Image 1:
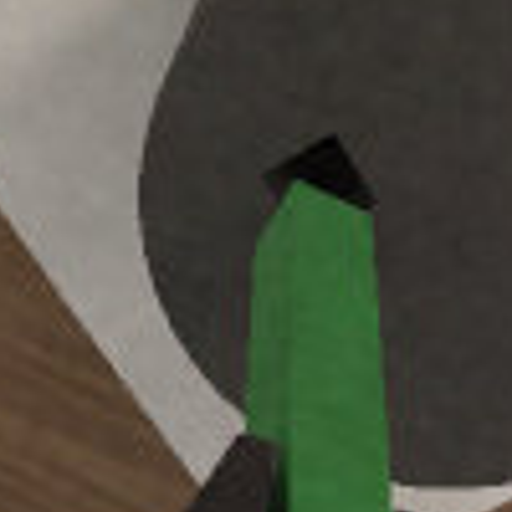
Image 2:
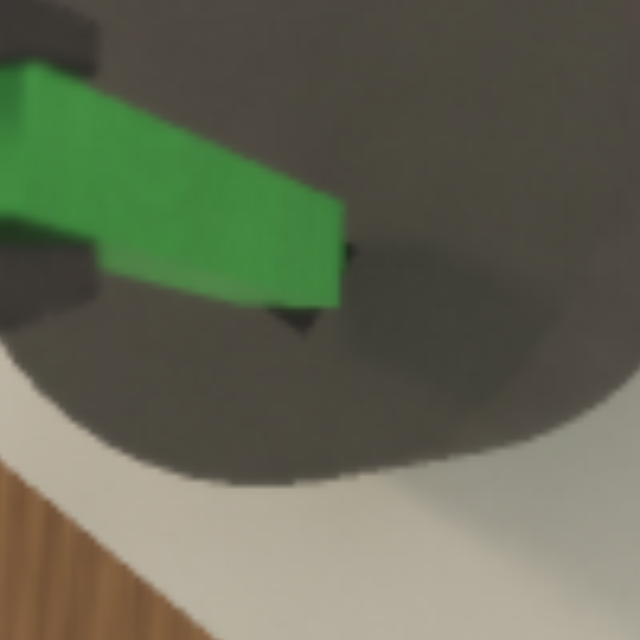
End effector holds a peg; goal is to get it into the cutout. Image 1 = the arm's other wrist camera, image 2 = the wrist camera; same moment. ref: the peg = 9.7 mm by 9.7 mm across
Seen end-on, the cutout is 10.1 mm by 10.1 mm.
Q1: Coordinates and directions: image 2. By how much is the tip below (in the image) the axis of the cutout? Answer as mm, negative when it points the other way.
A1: -1.1

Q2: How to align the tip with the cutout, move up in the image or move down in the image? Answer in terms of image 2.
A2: Down

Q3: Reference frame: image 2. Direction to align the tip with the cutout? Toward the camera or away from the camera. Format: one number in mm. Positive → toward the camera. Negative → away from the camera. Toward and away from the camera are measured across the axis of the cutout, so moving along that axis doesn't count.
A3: -2.6

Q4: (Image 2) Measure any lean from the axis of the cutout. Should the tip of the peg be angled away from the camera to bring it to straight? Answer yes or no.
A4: no

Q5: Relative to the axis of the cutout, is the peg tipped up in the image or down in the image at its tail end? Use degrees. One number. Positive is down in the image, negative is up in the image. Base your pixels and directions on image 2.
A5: -5

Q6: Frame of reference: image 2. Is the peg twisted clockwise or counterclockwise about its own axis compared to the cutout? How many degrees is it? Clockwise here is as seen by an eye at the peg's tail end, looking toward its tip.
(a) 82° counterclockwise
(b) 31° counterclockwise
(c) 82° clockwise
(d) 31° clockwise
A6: b

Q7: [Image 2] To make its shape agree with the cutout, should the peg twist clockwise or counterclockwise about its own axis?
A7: Clockwise
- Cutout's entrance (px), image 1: (318, 188)
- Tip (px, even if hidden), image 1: (313, 228)
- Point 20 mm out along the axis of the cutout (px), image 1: (313, 257)
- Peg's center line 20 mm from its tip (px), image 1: (313, 320)
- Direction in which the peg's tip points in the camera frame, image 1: [-0.08, -0.49, 0.87]
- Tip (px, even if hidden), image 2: (293, 254)
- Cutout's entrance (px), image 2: (290, 265)
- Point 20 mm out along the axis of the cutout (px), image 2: (197, 257)
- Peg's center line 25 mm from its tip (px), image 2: (191, 219)
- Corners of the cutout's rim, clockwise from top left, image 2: (276, 195), (357, 248), (305, 336), (227, 281)
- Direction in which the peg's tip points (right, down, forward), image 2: [0.42, 0.15, 0.90]
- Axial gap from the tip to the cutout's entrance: 5.4 mm
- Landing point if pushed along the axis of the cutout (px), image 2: (316, 257)
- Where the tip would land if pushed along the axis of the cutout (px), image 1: (314, 211)
